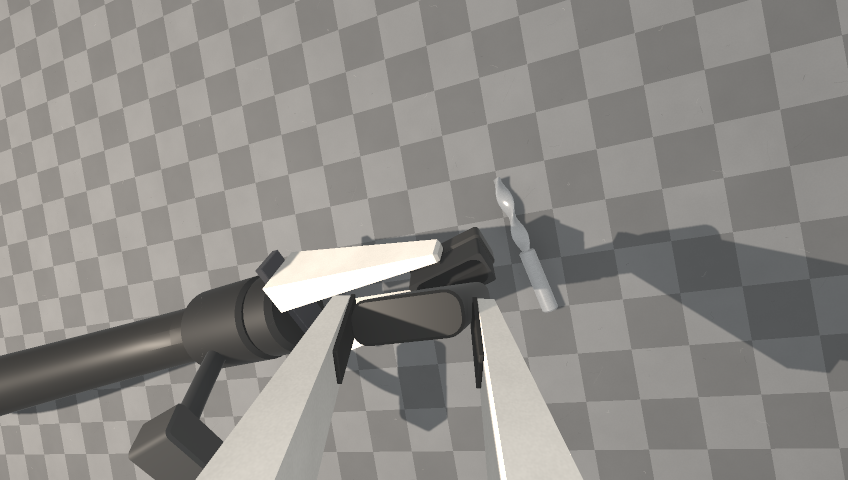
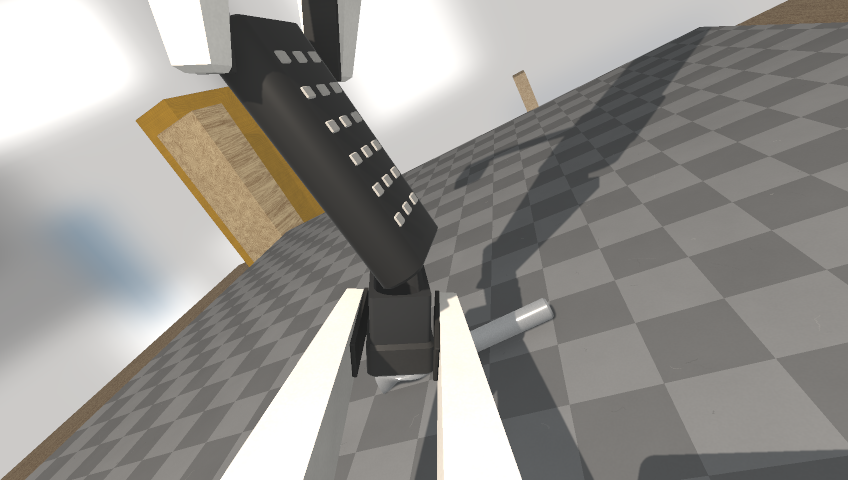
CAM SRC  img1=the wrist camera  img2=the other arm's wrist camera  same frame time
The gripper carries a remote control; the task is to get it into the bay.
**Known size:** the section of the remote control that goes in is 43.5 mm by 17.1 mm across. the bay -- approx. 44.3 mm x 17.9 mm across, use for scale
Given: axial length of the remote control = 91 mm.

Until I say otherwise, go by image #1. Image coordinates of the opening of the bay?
(451, 283)
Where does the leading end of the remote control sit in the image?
(452, 300)
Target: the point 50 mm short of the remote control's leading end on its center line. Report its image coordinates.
(431, 308)
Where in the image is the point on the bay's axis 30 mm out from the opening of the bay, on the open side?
(453, 316)
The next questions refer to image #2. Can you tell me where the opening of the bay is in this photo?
(397, 269)
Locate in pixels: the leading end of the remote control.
(414, 256)
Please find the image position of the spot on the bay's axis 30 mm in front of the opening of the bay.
(396, 192)
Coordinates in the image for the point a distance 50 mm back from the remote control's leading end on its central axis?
(332, 143)
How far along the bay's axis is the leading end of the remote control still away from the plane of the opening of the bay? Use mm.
6.4 mm
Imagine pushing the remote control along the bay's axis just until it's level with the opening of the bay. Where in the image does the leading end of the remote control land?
(414, 272)
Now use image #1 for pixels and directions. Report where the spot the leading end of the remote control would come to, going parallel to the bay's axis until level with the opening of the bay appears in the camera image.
(451, 293)
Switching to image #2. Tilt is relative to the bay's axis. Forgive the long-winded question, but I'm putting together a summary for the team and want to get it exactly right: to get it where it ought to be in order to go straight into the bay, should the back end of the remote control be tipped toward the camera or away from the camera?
Toward
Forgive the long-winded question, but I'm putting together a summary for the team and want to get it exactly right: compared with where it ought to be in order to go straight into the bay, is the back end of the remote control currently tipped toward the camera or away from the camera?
Away
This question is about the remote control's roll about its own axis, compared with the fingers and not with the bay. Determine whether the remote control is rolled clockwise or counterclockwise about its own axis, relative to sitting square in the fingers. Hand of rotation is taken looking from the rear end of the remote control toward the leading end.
Counterclockwise
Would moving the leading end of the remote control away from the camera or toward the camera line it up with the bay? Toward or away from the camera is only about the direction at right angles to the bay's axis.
Away
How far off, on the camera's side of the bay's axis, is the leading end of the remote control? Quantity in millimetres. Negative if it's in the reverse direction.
3.2
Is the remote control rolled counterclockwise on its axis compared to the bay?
No
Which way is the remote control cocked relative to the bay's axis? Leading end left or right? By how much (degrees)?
Right, 35 degrees
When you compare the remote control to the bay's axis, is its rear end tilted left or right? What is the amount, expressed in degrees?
Left, 35 degrees
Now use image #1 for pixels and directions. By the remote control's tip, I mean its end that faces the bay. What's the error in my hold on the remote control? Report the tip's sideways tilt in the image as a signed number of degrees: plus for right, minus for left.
11°
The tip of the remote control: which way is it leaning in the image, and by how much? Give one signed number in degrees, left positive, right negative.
-11°
